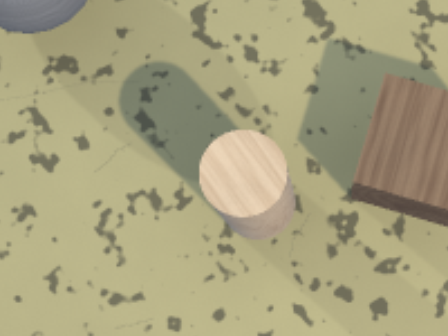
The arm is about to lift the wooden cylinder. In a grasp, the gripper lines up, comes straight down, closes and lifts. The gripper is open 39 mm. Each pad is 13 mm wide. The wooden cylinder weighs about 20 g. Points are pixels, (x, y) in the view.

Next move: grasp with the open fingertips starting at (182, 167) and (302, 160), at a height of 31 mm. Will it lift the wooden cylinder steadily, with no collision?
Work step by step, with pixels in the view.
Way in: clear.
The fingers overlap it by 32 mm from their tips.
Width at the pads: 25 mm
Once gripped, the pads press on it about 10° from head-on.
Weight: about 20 g
Center of mass: (251, 189), 9 mm horizontally from the middle of where it's gripped
The pads can hold that.
Answer: Yes.
